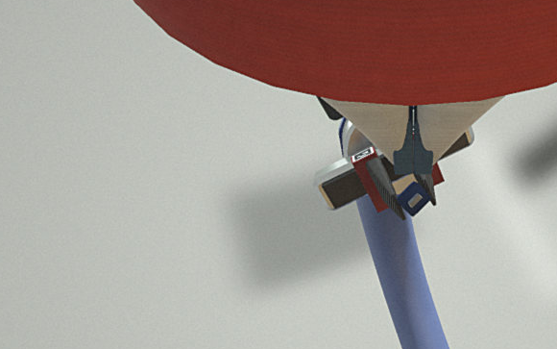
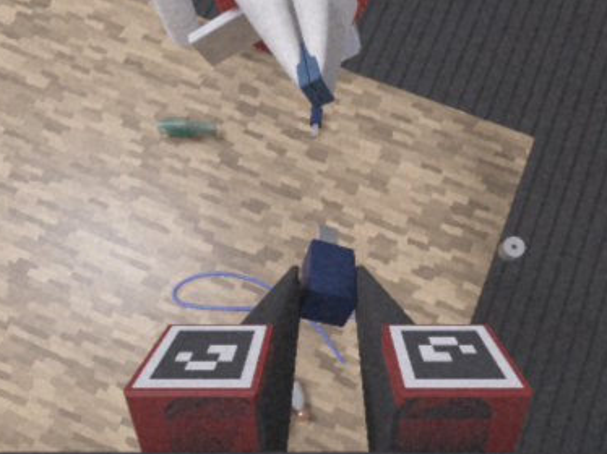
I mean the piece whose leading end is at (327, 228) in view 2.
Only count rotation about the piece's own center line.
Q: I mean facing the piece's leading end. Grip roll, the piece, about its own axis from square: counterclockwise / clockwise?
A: counterclockwise
